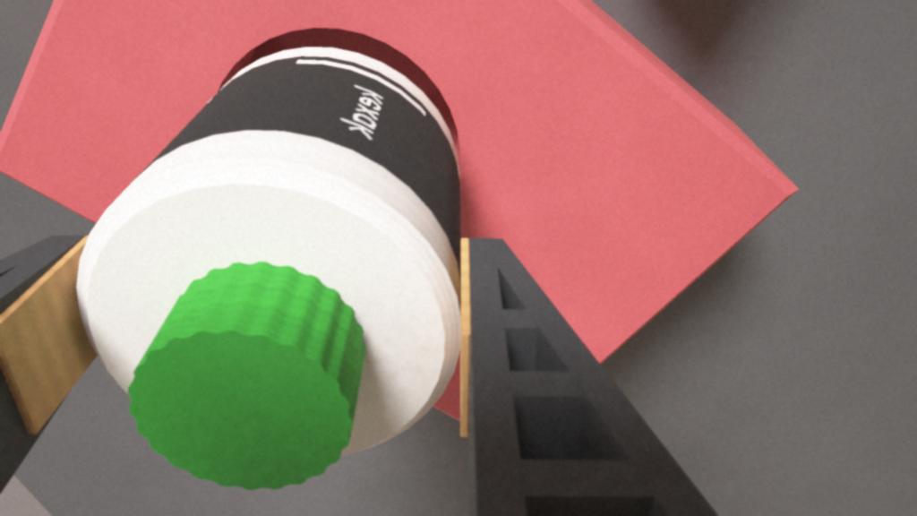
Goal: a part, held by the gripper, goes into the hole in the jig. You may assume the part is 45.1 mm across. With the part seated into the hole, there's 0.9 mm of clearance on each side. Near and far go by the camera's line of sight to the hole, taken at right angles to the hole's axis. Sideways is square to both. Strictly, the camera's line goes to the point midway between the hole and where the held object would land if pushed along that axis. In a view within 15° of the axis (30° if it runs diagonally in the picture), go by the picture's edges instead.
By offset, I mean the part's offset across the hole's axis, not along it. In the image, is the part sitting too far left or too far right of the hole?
Right

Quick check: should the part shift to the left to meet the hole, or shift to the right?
It should shift to the left.
